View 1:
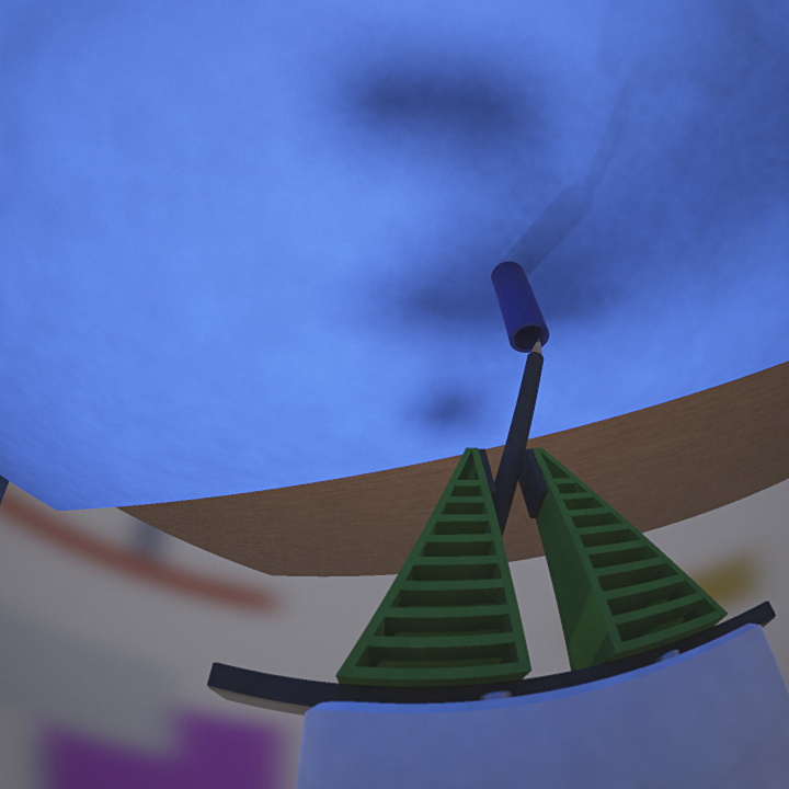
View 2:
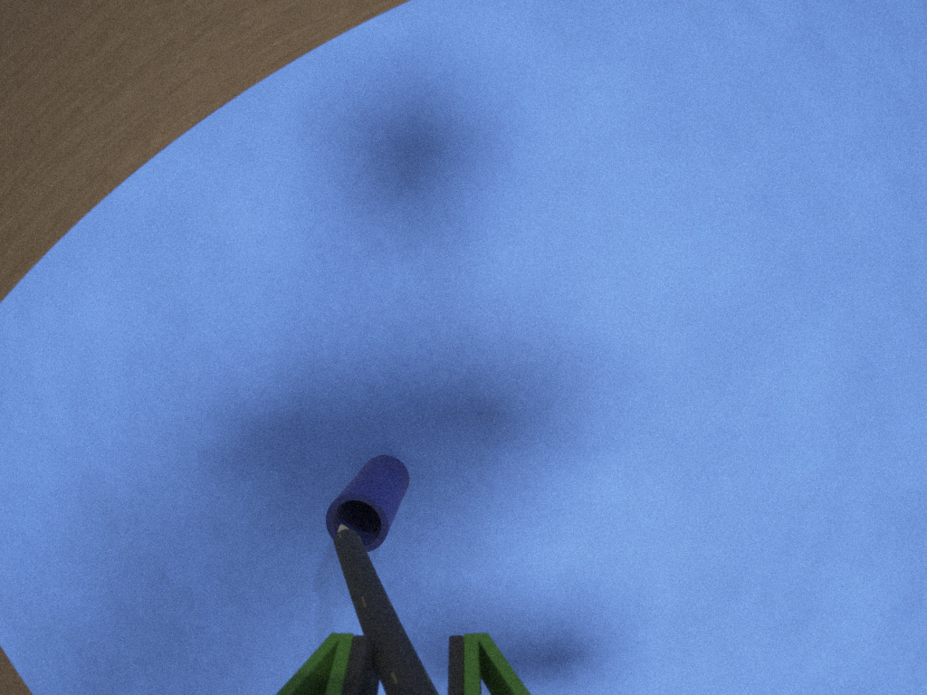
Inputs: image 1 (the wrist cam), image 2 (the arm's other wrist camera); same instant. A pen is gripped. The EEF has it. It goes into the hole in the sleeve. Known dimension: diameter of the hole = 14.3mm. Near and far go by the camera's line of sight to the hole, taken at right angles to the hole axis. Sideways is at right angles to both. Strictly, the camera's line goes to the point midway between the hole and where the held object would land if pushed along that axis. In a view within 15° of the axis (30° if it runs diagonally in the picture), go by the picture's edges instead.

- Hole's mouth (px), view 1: [529, 338]
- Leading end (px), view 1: [539, 338]
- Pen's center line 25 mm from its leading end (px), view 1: [531, 378]
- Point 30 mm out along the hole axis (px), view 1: [545, 391]
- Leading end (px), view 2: [341, 524]
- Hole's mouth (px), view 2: [356, 524]
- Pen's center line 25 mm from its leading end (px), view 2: [354, 559]
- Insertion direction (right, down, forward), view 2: [0.02, -0.01, 1.00]
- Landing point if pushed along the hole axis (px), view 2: [341, 524]
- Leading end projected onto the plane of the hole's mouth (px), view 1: [539, 338]
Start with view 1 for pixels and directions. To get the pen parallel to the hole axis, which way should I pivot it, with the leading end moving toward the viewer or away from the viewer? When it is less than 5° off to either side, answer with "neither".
Toward
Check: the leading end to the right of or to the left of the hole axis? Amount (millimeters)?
4.0 mm right
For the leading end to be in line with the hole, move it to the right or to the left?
Left
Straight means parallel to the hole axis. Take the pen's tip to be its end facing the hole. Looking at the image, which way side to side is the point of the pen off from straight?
Right
